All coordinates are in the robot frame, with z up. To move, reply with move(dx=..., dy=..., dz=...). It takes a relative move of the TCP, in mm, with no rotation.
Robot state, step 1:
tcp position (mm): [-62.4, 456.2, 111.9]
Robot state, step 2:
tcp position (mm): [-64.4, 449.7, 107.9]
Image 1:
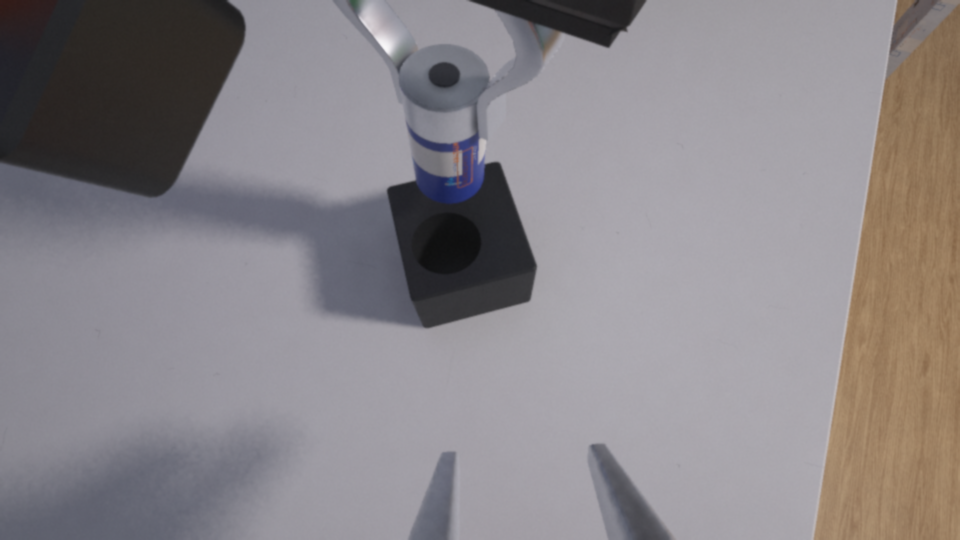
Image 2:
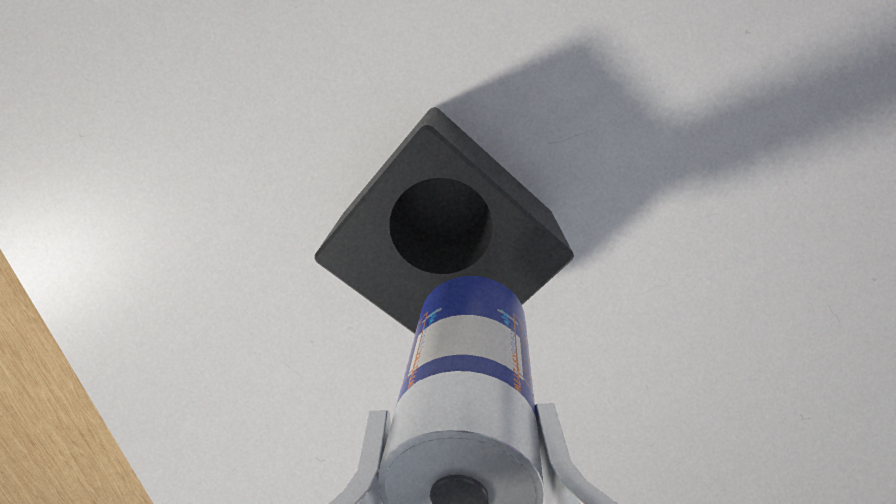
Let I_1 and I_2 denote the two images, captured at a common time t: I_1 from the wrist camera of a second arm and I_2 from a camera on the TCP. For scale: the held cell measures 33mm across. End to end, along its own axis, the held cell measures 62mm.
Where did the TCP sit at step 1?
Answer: [-62.4, 456.2, 111.9]
